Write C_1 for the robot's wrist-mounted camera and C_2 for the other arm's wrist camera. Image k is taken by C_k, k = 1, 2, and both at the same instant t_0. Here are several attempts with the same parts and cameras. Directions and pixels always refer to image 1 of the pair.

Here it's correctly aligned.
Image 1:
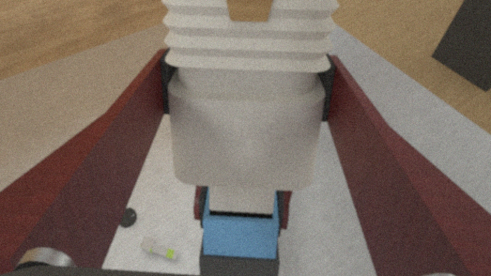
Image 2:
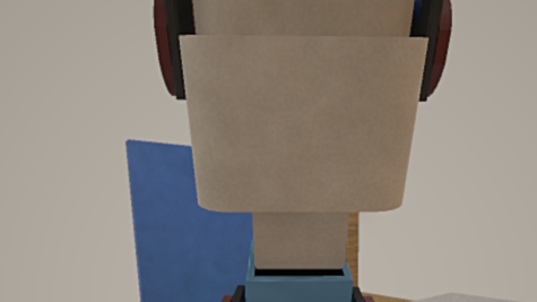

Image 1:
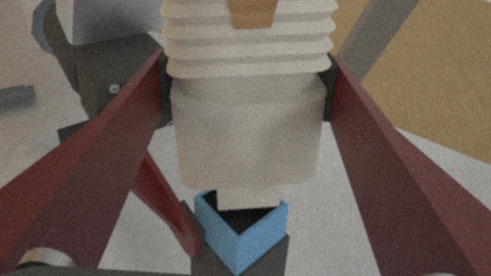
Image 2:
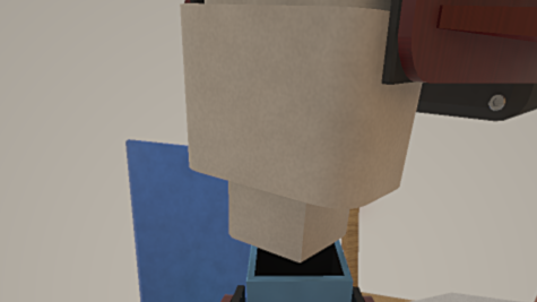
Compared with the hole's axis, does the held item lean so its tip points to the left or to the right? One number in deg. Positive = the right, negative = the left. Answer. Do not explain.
3
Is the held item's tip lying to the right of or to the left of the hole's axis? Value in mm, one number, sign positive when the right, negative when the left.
1.5
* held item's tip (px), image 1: (245, 185)
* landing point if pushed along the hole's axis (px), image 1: (245, 196)
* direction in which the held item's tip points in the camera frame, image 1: [0.02, 0.90, 0.44]
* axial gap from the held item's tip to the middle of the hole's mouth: 5.7 mm

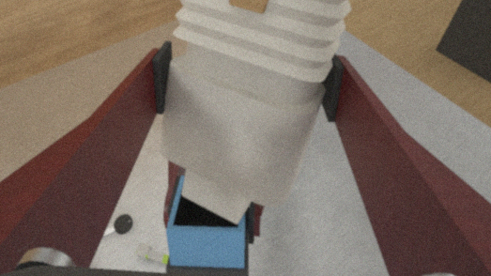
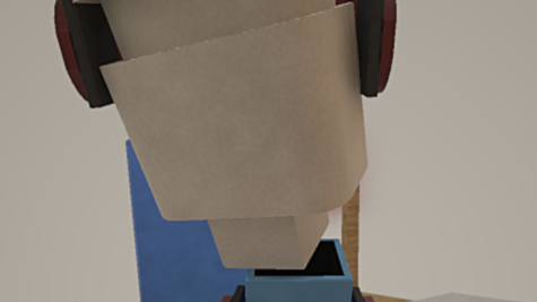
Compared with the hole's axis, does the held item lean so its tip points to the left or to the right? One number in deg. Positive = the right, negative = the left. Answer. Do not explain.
-13
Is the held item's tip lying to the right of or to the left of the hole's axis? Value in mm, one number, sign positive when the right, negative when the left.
5.1
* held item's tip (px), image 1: (222, 191)
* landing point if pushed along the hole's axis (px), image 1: (222, 198)
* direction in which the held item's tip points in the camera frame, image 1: [-0.20, 0.92, 0.33]
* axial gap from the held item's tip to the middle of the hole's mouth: 3.4 mm

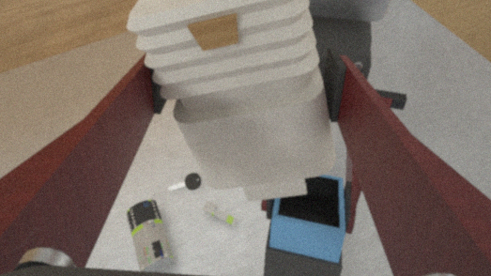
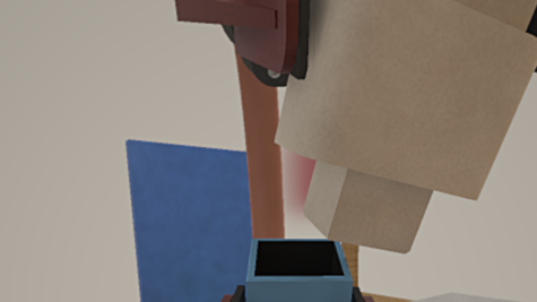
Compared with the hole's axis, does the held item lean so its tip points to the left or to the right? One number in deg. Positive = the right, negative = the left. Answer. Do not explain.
14
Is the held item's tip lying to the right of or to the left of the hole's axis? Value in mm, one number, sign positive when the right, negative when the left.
-14.0
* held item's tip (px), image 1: (275, 174)
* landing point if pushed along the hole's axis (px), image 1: (274, 186)
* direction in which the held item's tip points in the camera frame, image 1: [0.27, 0.81, 0.51]
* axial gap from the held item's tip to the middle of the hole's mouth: 7.1 mm
